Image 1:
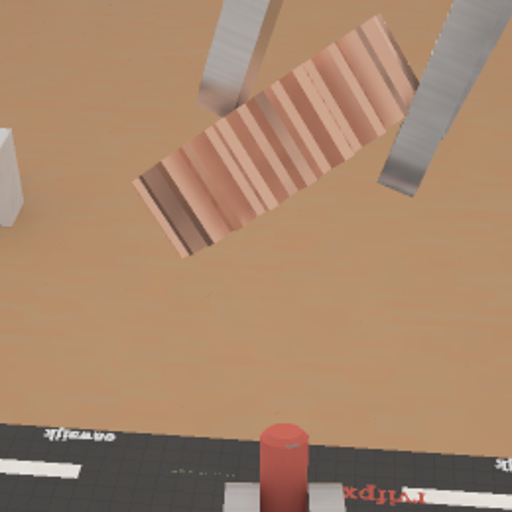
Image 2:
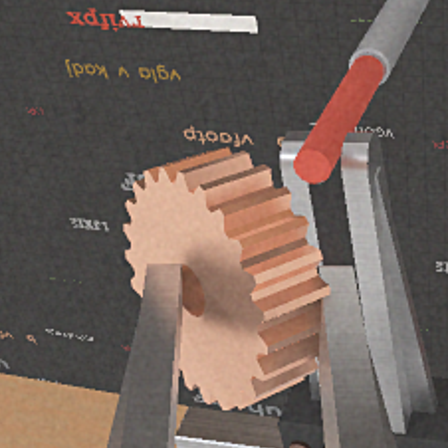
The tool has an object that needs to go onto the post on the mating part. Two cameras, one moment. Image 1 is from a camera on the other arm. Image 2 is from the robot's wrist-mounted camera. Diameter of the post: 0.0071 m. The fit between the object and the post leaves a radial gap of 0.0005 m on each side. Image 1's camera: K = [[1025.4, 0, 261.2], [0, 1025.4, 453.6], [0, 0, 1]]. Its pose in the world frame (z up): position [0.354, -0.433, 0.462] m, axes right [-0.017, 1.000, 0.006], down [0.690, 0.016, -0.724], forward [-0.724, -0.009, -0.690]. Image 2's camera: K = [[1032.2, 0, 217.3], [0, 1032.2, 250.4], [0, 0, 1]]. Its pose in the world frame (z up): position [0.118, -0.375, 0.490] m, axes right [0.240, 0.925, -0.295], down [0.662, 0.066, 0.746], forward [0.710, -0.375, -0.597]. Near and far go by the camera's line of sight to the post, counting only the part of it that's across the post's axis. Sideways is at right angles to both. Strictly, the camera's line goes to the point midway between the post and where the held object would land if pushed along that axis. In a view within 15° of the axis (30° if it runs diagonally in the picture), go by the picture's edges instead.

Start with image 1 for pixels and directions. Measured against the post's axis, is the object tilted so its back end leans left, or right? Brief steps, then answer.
Leading end at [299, 177]
10 mm back along its center line: [258, 109]
If it were straight, that would be at [302, 97]
The difference has a component of 43.6 px left
At about 7.88 px/mm, that's 43.6 / 7.88 = 5.5 mm
Its back end leans asin(5.5 / 10) = 33° that way, so its leading end points right
=> left
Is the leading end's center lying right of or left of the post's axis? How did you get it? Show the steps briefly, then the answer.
Leading end at [299, 177], post at [284, 430]
Gap along the axis ≈ 35.7 mm
Pushed straight on, it lands at [293, 422]
Its miss has a component of 8.3 px right
Scale that way ≈ 6.86 px/mm
Offset = 8.3 / 6.86 = 1.2 mm
=> right
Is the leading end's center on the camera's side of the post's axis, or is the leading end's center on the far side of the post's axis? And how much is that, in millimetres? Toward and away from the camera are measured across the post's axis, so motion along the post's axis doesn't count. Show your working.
Image 1: leading end at [299, 177], post at [284, 430]
Image 2: leading end at [251, 267], post at [310, 169]
Let g be the gap along the axis, d the offset away from image 1's camera, and s the offset to the right in image 1
s ≈ 1.2 mm
In image 1 it looks 33.1 mm out along the axis: 0.89 g + 0.45 d = 33.1
In image 2 it looks 17.3 mm out along the axis: 0.56 g - 0.71 d - 0.43 s = 17.3
Solving: g = 35.7 mm, d = 3.0 mm
=> far side, 3.0 mm
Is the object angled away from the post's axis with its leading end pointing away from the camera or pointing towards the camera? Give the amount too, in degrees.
towards, 9°
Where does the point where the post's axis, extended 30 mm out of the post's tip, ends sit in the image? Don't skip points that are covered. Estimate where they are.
[289, 226]
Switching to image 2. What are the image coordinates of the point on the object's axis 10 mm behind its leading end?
[196, 287]
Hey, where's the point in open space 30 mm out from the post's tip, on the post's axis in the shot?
[257, 260]
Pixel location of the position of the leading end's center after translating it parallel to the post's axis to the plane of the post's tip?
[315, 156]
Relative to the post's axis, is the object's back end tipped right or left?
left
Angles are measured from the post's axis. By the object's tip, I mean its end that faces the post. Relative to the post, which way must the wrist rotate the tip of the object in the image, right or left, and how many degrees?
Left, 33 degrees
